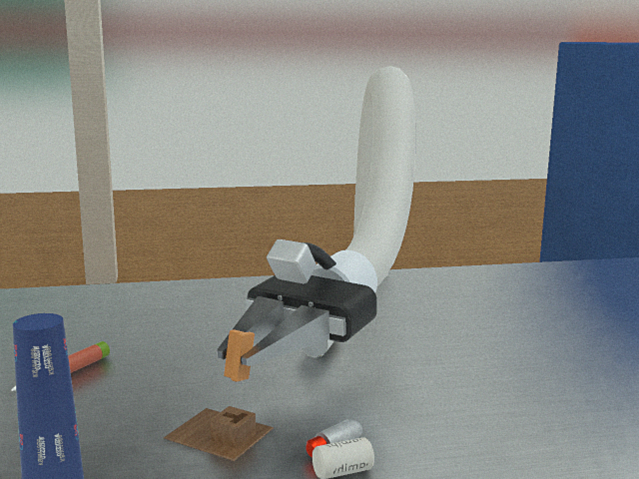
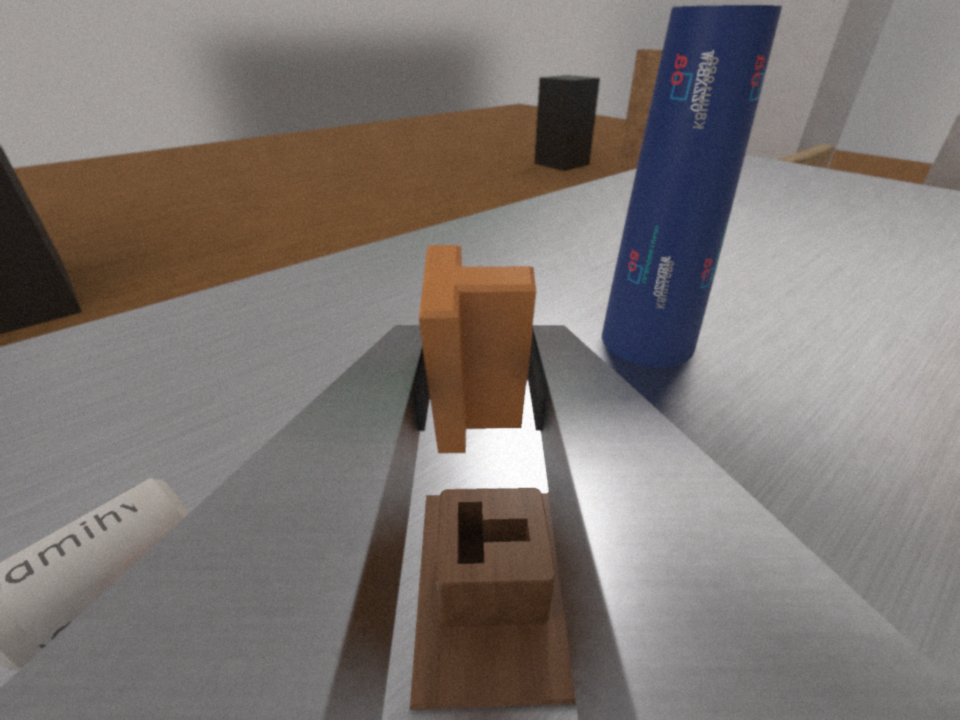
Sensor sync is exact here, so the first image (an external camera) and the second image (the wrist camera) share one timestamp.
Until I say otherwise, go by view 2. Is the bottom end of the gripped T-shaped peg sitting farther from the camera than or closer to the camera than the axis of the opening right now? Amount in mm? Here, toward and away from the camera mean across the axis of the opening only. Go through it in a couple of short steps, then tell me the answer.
View 2: tip at (480, 419), opening at (493, 530)
View 1: tip at (234, 378), opening at (233, 416)
Let g be the gap along the axis, d the offset away from view 2's camera, and s the offset to the right in view 2
s ≈ -3.3 mm
In view 2 it looks 22.8 mm out along the axis: 0.58 g + 0.81 d + 0.02 s = 22.8
In view 1 it looks 31.2 mm out along the axis: 0.88 g - 0.37 d + 0.29 s = 31.2
Solving: g = 37.2 mm, d = 1.6 mm
=> 1.6 mm farther
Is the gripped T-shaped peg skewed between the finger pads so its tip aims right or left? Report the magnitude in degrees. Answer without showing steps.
0 degrees
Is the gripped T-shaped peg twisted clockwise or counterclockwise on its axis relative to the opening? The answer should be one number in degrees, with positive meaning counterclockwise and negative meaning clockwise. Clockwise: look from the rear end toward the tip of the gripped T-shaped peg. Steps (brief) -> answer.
Across its tip, its midline runs from (443, 419) to (517, 419)
Matched to the opening, that would run from (443, 420) to (517, 418)
So it's rolled about 2° clockwise
=> -2
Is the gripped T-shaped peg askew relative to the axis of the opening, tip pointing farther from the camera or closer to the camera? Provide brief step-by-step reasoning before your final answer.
If it were straight, the gripped T-shaped peg would be seen about 48° from end-on
It's seen about 34° from end-on
Its rear end leans 48 - 34 = 14° closer to the camera, so its tip points farther from the camera
=> farther
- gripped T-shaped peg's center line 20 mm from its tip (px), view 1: (237, 355)
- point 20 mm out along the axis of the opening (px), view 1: (232, 395)
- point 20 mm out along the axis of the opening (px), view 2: (494, 478)
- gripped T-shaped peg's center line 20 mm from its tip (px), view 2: (480, 359)
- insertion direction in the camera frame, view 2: [0.00, 0.82, 0.57]
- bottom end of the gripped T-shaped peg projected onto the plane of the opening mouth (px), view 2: (480, 525)
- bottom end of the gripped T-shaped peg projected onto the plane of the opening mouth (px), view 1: (235, 418)
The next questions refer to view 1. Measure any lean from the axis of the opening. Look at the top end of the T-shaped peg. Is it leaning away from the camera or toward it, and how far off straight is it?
Away from the camera, 11 degrees
